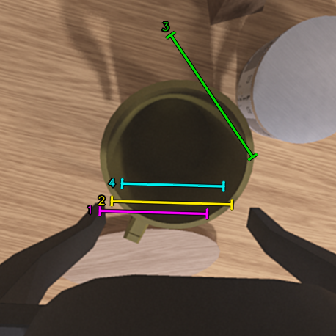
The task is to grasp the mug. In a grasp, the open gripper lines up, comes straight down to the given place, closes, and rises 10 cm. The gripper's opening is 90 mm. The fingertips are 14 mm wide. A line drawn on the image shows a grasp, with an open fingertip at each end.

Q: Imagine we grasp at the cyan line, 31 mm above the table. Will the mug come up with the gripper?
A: Yes.
